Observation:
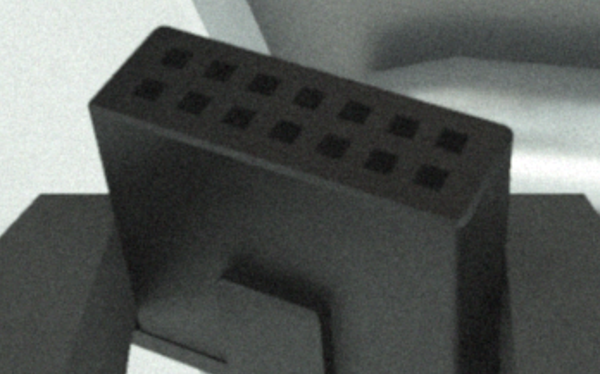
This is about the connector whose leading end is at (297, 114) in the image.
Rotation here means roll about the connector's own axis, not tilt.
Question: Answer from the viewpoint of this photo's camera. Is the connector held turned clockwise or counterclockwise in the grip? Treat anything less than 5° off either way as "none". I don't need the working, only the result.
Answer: Clockwise

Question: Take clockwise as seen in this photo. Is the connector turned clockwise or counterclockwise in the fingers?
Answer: Clockwise

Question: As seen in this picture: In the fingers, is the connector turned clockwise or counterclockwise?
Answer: Clockwise
